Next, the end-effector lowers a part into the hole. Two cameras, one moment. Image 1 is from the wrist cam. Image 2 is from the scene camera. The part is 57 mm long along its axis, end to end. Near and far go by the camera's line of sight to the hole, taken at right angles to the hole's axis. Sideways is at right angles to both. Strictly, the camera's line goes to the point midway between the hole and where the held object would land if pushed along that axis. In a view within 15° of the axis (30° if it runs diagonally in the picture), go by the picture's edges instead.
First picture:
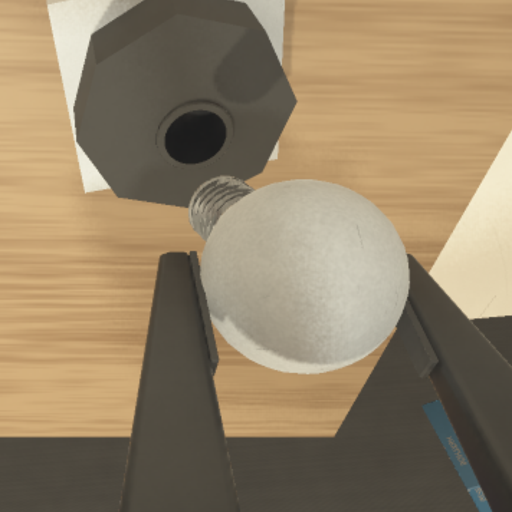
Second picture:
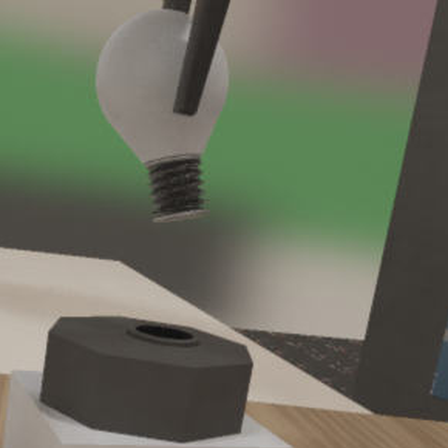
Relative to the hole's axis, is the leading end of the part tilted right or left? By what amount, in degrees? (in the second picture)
17° right
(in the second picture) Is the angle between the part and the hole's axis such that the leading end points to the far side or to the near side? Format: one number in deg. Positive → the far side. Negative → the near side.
-5
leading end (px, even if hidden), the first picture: (218, 206)
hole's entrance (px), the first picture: (195, 137)
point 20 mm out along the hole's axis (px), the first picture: (209, 176)
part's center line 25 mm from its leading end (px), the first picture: (265, 247)
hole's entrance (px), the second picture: (164, 332)
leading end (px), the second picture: (180, 218)
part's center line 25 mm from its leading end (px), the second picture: (168, 131)
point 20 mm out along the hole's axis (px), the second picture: (174, 266)
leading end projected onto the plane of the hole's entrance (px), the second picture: (163, 332)
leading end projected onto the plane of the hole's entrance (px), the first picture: (193, 136)
